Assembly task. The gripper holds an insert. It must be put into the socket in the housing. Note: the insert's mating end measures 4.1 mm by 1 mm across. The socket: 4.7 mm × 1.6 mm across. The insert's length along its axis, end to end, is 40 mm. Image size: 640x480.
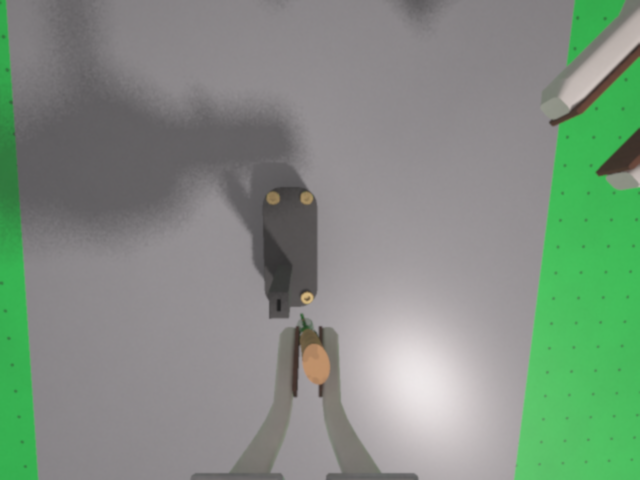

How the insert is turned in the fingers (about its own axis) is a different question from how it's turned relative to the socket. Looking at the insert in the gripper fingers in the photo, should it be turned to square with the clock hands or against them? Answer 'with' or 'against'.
with
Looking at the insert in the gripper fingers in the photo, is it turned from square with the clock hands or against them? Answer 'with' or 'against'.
against
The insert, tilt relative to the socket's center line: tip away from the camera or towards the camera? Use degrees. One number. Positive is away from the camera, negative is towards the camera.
8.4
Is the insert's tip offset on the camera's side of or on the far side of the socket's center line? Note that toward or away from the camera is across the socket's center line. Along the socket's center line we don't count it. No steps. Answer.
Camera's side
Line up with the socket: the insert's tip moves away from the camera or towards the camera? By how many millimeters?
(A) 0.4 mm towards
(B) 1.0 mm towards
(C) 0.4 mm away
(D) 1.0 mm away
D
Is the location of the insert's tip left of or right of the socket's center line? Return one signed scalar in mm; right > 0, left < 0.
8.6
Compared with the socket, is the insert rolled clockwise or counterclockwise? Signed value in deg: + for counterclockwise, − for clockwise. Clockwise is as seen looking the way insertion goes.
11.8
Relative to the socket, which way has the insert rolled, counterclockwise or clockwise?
Counterclockwise
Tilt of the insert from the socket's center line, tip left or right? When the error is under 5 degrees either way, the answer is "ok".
ok
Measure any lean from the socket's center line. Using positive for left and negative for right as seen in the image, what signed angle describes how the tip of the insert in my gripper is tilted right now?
2.9°
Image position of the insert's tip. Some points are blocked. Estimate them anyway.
x=302, y=318
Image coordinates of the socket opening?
x=278, y=305
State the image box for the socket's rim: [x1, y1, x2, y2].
[276, 298, 281, 311]
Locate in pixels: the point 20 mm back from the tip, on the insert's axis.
x=307, y=335
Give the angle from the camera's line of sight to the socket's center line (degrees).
18.8
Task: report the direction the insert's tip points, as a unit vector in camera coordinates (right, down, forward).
[-0.12, 0.02, 0.99]
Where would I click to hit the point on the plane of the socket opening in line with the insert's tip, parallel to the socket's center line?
x=302, y=304
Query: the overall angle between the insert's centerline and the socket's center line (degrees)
8.9
